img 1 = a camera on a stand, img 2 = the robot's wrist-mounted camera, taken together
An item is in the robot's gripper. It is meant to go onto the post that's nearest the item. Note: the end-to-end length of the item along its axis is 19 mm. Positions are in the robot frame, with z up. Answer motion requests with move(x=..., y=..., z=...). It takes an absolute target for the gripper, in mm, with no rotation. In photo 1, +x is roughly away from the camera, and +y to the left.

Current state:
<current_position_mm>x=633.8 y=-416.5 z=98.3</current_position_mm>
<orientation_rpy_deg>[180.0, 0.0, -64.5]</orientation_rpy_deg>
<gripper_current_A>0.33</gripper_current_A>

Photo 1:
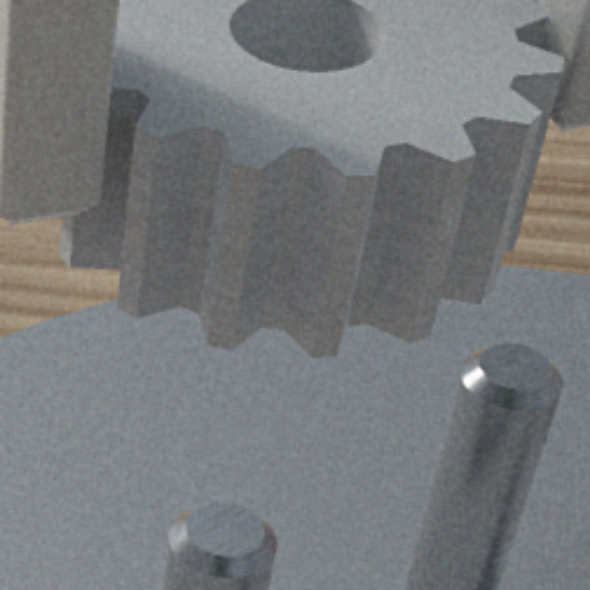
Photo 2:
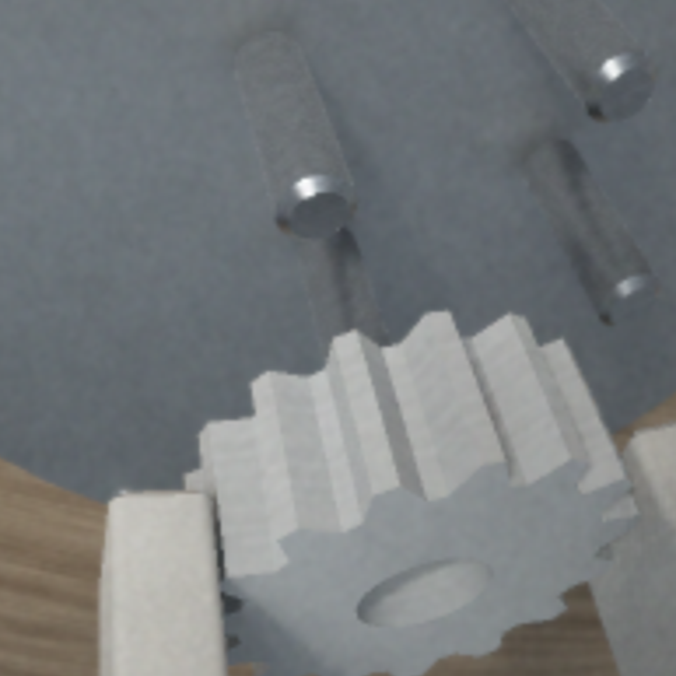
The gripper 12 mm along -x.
move(x=621.8, y=-416.5, z=98.3)
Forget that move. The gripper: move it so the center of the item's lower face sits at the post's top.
move(x=633.6, y=-416.8, z=56.3)
